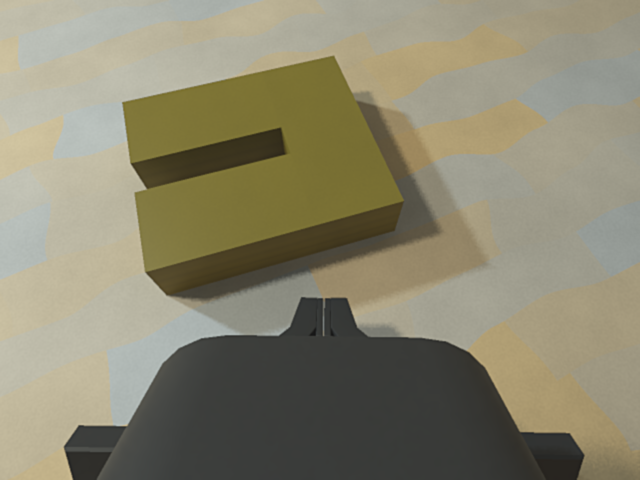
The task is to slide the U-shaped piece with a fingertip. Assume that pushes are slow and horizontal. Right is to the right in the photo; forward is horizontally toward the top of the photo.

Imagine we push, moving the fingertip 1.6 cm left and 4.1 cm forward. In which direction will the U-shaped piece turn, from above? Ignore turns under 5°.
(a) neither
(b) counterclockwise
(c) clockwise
a
